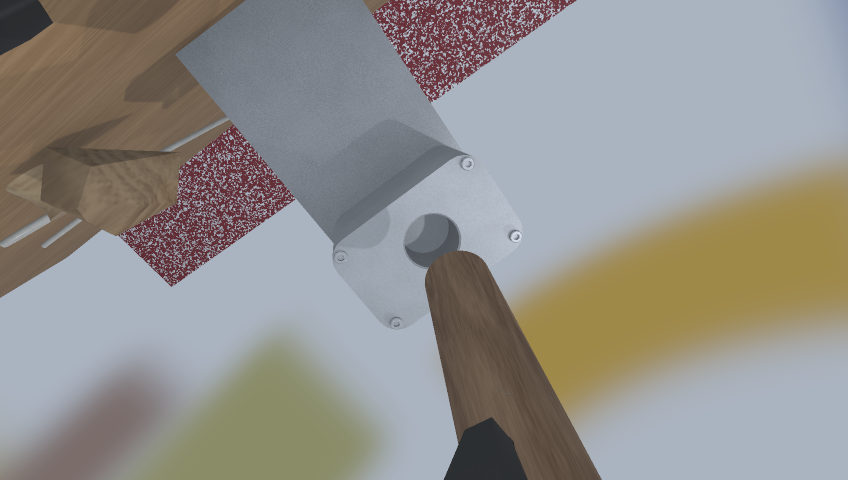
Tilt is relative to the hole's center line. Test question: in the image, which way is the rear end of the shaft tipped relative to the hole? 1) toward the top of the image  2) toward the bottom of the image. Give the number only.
2
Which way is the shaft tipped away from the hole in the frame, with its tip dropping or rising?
rising
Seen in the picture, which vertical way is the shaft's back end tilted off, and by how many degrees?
Down, 5°
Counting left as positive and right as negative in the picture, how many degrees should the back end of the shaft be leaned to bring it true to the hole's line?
-4°
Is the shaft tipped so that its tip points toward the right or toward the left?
Its tip points toward the right.
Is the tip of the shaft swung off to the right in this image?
Yes.
